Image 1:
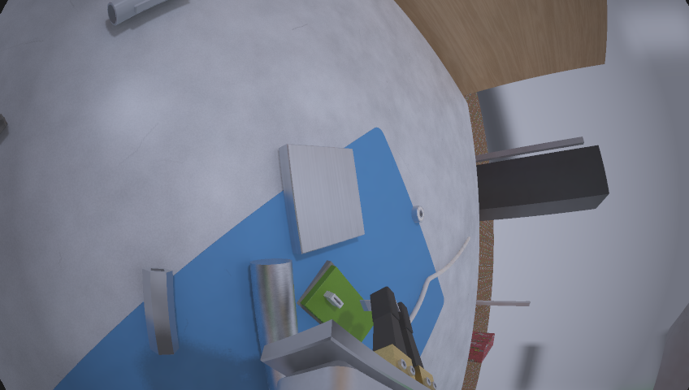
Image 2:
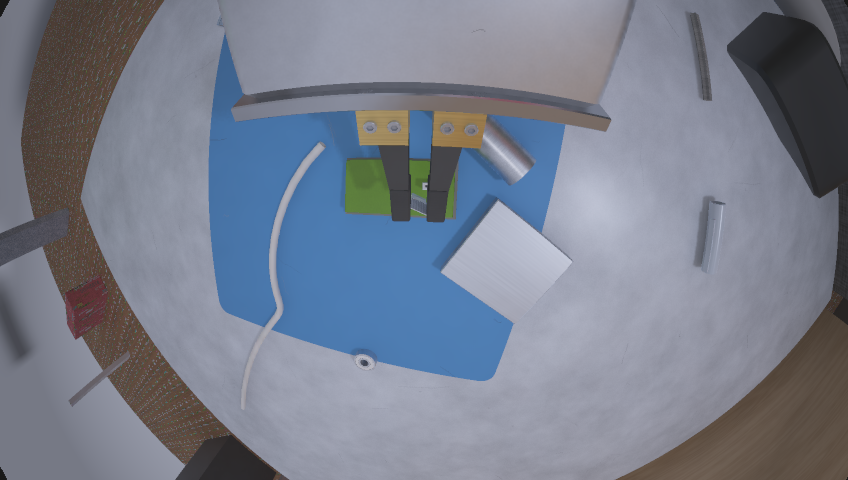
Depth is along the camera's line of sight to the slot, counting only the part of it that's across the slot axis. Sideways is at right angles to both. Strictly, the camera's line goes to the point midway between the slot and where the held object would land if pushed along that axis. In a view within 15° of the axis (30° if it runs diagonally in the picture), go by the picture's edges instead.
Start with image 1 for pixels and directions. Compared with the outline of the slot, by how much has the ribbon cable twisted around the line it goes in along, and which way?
Clockwise, 24°.
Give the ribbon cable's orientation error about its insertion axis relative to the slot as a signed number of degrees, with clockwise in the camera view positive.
24°
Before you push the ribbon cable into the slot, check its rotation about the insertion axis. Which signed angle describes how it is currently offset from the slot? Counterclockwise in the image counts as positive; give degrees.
-24°
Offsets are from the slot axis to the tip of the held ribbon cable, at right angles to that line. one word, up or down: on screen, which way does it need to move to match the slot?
down
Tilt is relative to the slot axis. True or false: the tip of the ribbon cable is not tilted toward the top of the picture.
True
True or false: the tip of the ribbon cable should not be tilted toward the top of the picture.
False
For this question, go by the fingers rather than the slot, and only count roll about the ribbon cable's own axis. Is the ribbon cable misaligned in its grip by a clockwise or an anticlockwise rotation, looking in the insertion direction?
Clockwise
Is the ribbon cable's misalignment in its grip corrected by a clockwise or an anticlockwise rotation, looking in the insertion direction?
Anticlockwise
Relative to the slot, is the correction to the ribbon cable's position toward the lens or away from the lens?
Toward the lens
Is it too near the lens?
No
